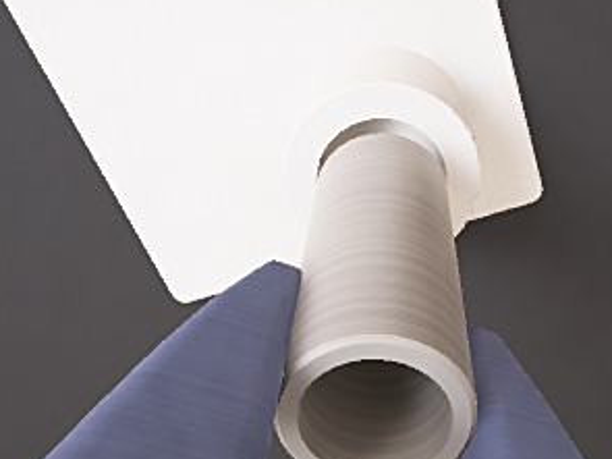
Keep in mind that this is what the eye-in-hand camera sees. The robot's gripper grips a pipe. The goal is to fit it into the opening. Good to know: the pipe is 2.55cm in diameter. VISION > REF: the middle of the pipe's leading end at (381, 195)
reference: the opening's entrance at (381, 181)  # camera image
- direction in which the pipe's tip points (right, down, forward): [0.02, -0.54, 0.84]
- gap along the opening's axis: 6.4 mm
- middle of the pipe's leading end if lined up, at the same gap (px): (381, 194)
